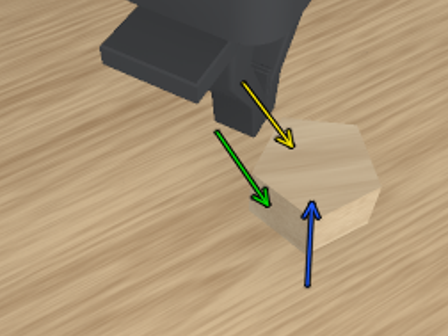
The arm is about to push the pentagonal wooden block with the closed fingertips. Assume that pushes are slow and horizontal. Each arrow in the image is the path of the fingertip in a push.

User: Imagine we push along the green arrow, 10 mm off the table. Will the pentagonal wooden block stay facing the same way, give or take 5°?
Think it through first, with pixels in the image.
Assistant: The push goes from (217, 131) to (267, 204).
In the image, it goes mostly down.
The center of mass is at (312, 182).
The push's line passes left of the center of mass.
Pushing down, left of the center of mass, turns it counterclockwise.
Answer: No
